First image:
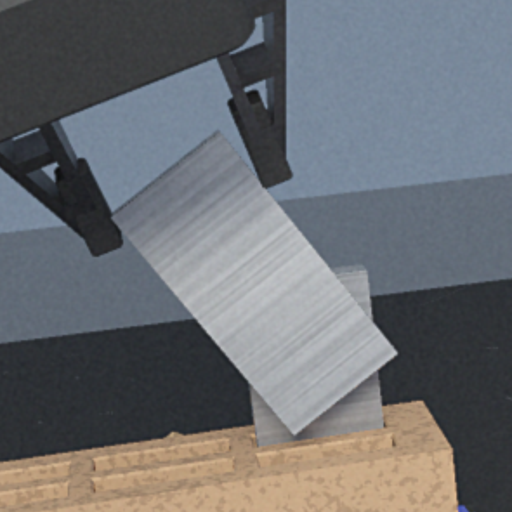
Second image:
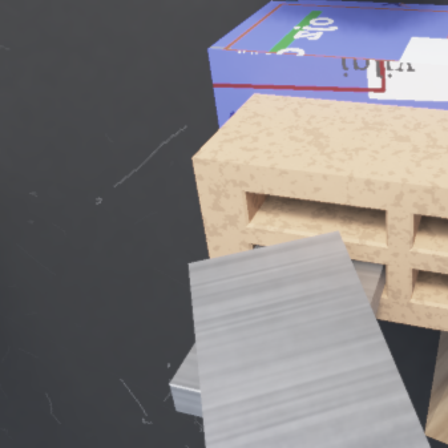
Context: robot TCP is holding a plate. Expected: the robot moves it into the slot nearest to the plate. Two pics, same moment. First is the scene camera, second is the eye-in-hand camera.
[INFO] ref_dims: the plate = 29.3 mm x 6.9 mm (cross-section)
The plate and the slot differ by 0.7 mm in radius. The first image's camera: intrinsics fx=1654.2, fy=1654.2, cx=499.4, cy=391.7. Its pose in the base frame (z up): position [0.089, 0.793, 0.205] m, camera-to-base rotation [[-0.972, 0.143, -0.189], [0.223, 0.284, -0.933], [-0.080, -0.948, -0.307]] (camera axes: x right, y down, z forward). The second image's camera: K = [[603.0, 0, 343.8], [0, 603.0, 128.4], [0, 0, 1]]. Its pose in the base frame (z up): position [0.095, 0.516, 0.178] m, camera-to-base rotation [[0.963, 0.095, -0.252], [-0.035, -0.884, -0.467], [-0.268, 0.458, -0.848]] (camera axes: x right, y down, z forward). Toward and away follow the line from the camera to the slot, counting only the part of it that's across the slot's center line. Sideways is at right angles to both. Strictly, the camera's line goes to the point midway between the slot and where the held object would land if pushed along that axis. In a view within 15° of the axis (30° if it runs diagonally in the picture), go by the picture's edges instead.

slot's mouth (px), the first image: (327, 449)

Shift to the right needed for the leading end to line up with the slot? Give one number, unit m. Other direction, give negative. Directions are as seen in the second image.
0.0043

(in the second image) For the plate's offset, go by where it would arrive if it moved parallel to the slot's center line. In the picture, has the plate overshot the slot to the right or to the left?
It has overshot to the left.

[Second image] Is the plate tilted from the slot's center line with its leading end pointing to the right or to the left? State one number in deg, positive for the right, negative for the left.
-30

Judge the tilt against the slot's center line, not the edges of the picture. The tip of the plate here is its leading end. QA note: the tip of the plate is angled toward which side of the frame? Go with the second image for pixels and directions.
Left
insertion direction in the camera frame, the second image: [0.27, -0.46, 0.85]
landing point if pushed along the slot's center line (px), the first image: (350, 443)
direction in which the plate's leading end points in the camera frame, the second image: [-0.28, -0.50, 0.82]
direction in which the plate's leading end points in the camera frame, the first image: [0.59, 0.75, 0.30]
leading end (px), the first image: (344, 391)

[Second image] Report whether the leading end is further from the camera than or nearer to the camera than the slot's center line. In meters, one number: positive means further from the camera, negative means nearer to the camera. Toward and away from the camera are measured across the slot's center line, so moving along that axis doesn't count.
0.0040

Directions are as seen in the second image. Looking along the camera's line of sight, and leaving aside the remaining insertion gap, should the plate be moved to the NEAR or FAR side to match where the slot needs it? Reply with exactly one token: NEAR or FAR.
NEAR
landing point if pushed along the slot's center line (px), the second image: (289, 221)
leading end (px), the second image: (267, 259)
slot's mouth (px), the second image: (313, 218)
